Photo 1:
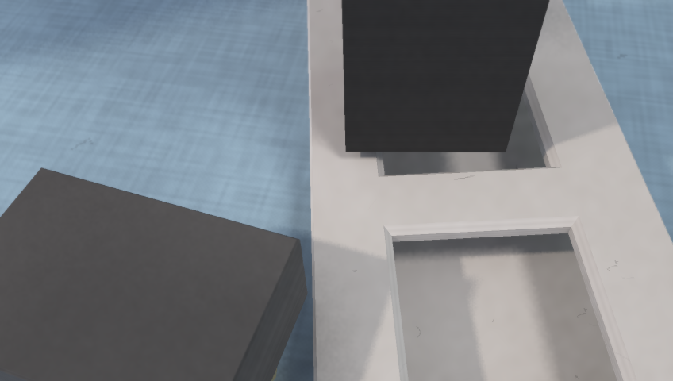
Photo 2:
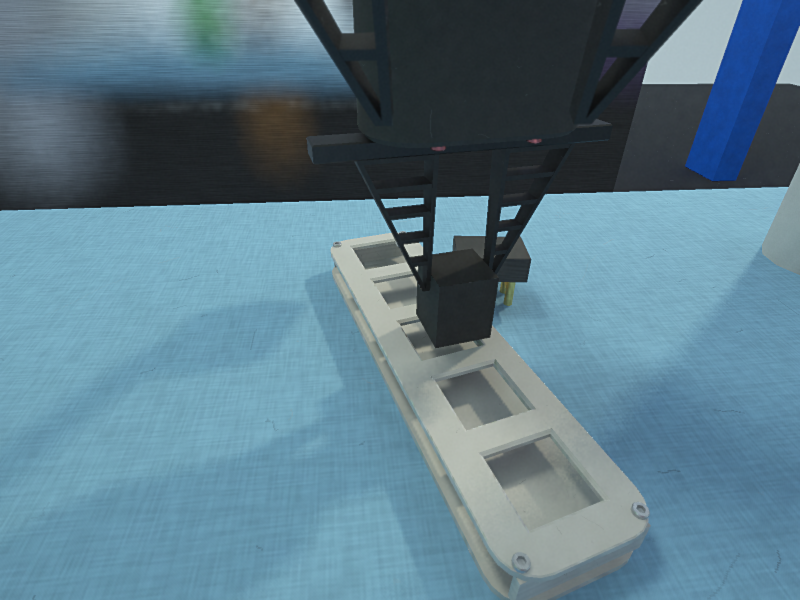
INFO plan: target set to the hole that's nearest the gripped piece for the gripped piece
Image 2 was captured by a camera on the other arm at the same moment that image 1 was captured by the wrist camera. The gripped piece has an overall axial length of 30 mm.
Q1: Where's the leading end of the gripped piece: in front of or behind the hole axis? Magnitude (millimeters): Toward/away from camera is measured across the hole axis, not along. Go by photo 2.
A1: Behind, 2.6 mm
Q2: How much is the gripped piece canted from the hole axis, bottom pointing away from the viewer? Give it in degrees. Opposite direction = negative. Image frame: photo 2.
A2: 0
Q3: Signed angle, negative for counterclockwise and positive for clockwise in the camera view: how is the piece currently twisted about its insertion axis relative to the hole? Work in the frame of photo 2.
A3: 4°
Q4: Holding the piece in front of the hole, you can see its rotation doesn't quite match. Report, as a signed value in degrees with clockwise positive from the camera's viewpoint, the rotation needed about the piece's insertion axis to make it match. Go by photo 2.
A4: -4 degrees
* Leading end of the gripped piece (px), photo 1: (420, 97)
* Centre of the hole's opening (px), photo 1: (455, 107)
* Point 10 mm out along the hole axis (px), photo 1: (463, 62)
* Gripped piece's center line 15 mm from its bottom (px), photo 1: (428, 24)
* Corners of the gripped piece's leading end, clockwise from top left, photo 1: (348, 50), (485, 49), (505, 152), (345, 152)
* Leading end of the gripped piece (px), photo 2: (451, 325)
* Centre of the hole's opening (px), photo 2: (438, 332)
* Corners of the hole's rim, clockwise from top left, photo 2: (399, 321), (452, 309), (480, 344), (422, 358)
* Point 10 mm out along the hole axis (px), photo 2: (439, 314)
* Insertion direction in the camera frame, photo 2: [-0.02, 0.84, 0.54]
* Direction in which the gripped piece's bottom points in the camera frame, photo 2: [-0.02, 0.84, 0.54]
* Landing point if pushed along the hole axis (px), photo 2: (451, 329)
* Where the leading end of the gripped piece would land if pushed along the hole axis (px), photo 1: (419, 107)
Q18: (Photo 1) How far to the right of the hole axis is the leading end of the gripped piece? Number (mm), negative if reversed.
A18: -6.1
